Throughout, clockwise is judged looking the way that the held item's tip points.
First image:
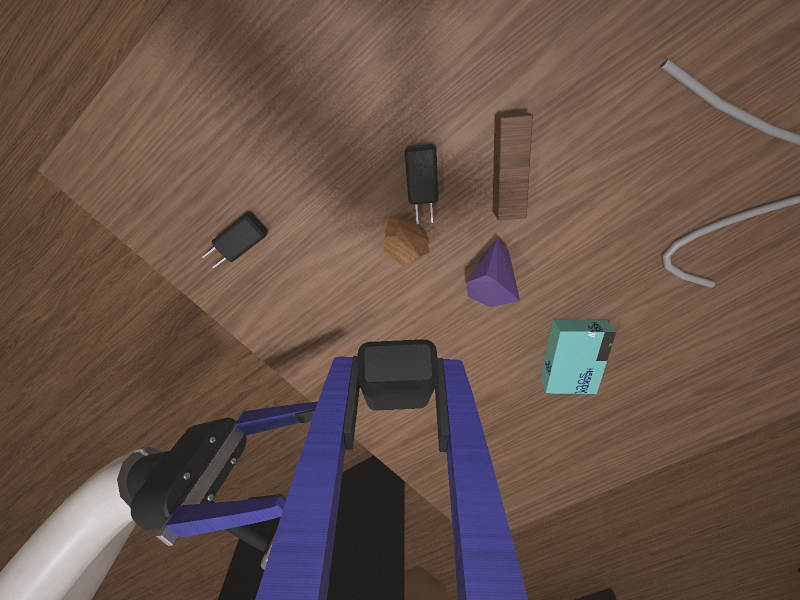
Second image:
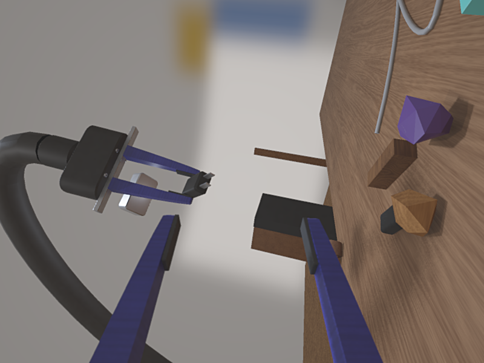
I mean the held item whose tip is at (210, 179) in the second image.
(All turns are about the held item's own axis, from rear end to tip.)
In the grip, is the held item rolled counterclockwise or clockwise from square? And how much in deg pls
Counterclockwise, 4.1°
